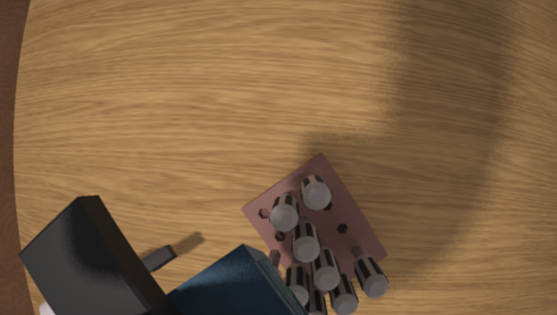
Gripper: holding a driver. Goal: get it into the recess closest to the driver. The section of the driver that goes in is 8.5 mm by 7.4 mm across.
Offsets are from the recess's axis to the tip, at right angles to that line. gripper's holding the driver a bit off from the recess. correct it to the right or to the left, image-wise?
to the right
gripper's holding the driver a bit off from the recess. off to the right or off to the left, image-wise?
to the left
